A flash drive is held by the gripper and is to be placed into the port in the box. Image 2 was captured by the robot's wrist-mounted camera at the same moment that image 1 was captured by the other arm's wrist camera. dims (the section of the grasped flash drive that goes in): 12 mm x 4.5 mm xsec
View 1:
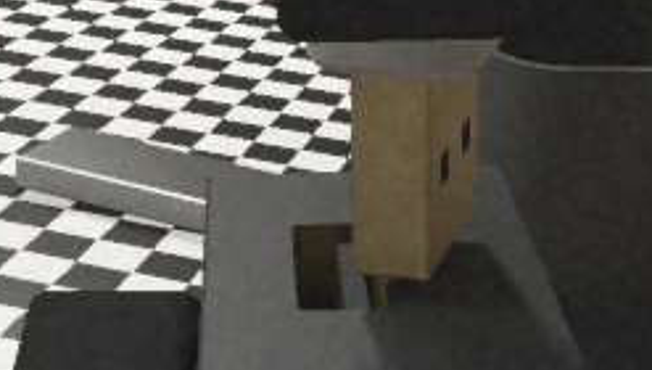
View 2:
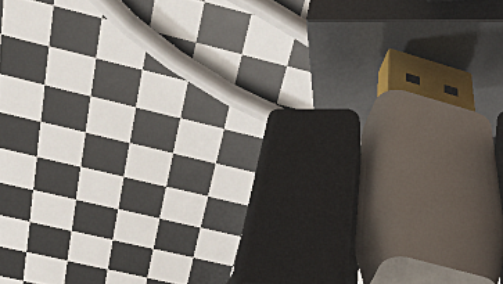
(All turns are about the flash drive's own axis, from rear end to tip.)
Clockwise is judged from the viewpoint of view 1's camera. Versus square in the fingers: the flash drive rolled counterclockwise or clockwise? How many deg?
Clockwise, 20 degrees
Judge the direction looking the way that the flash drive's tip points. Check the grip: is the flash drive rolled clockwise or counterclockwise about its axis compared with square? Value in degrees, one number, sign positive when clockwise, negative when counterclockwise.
20
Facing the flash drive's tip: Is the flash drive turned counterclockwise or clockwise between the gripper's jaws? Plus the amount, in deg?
Counterclockwise, 20 degrees
